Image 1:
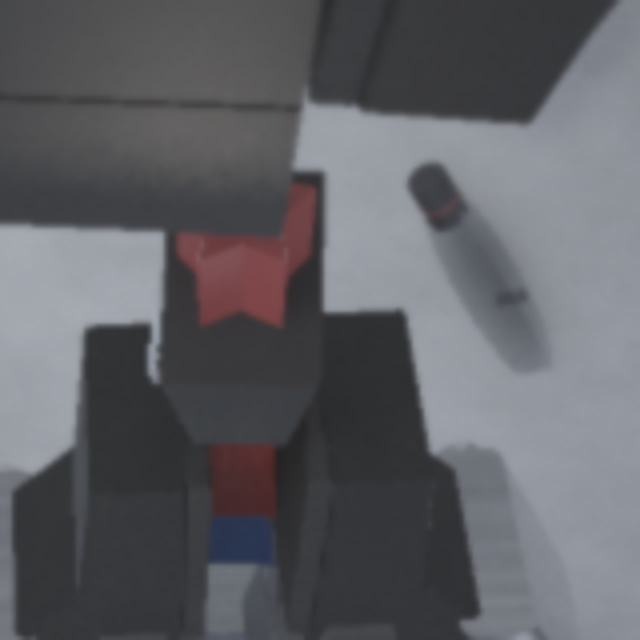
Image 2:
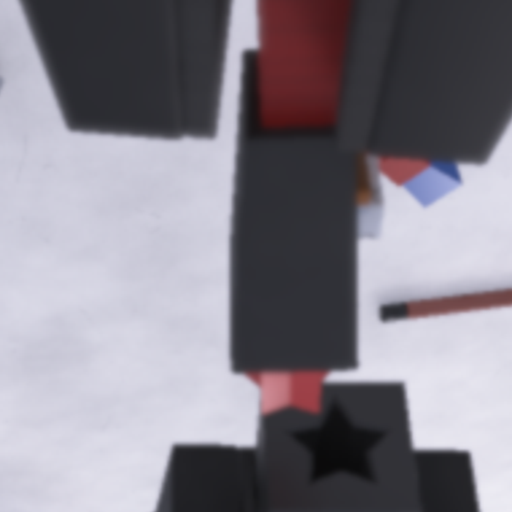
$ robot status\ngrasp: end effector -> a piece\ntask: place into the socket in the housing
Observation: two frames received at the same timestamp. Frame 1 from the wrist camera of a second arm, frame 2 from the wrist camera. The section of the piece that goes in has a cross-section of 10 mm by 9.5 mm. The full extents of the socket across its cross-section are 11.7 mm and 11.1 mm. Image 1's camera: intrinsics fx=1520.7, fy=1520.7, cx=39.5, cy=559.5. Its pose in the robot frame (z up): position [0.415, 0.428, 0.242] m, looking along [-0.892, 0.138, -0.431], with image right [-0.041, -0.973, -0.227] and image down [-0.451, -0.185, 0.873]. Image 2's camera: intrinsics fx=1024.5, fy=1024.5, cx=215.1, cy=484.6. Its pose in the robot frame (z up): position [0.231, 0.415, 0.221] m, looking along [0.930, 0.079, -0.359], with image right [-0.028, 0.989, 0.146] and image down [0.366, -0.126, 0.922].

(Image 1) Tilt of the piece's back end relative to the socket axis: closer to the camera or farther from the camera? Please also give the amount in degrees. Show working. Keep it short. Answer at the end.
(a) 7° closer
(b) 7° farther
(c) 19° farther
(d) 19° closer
Tip at (243, 207)
50 mm back along its center line: (240, 424)
If it were straight, that would be at (212, 479)
The difference has a component of 55.5 px farther from the camera
At about 9.1 px/mm, that's 55.5 / 9.1 = 6.1 mm
Its back end leans asin(6.1 / 50) = 7° that way, so its tip points closer to the camera
Answer: b

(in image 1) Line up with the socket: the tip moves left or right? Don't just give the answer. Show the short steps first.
Tip at (243, 207), socket at (142, 104)
Gap along the axis ≈ 11.8 mm
Pushed straight in, it lands at (255, 104)
Its miss has a component of 113.0 px right
Scale that way ≈ 16.04 px/mm
Offset = 113.0 / 16.04 = 7.0 mm
Answer: left

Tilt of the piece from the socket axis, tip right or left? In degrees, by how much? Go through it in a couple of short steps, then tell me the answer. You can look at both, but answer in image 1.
Tip at (243, 207)
50 mm back along its center line: (240, 424)
If it were straight, that would be at (212, 479)
The difference has a component of 25.5 px right
At about 9.95 px/mm, that's 25.5 / 9.95 = 2.6 mm
Its back end leans asin(2.6 / 50) = 3° that way, so its tip points left
Answer: 3° left

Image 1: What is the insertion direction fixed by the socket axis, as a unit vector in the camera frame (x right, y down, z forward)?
[-0.06, -0.33, -0.94]

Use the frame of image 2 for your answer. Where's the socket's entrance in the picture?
(339, 443)

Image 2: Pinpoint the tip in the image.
(288, 385)

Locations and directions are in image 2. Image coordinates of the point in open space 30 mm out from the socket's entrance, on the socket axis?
(377, 278)

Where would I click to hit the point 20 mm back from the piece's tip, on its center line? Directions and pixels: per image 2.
(292, 244)

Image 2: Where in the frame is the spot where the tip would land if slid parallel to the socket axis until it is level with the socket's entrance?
(280, 441)

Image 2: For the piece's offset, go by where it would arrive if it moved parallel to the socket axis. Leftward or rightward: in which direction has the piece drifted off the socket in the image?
Leftward

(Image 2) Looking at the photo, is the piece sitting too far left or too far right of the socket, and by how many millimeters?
Too far left, 7.0 mm
